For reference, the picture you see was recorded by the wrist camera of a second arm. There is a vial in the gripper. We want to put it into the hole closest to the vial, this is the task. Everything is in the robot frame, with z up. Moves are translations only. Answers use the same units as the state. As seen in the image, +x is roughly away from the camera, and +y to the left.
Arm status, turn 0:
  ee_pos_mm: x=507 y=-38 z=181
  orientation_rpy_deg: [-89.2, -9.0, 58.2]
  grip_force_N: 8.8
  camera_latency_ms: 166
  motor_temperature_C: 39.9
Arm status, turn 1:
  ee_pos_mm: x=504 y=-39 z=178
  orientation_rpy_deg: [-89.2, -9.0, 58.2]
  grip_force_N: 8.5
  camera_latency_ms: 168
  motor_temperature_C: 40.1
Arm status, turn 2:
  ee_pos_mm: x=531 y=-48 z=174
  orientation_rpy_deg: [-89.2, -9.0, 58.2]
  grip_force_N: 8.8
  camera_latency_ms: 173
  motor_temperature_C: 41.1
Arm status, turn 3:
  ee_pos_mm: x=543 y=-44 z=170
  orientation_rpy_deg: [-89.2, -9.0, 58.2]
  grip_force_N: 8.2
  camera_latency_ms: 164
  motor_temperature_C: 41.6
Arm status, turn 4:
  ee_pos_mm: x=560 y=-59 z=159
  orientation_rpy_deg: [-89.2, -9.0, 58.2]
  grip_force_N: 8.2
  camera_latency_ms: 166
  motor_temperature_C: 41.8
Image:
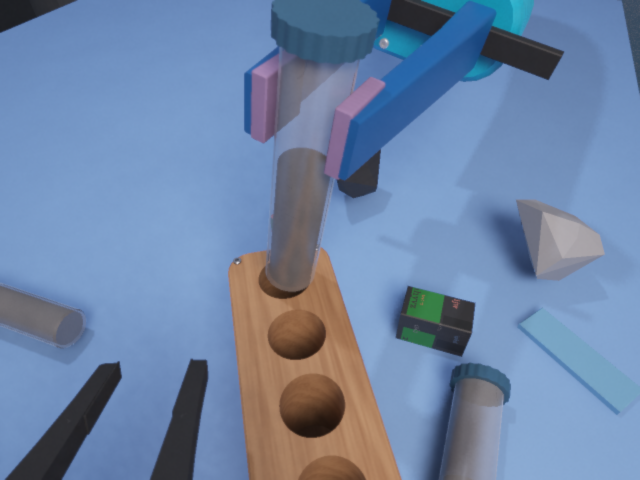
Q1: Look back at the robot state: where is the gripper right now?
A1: x=560 y=-59 z=159

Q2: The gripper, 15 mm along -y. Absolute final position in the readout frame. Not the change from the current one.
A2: x=560 y=-74 z=159

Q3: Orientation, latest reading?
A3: [-89.2, -9.0, 58.2]

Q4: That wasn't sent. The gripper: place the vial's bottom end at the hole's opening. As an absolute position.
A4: x=561 y=-56 z=153
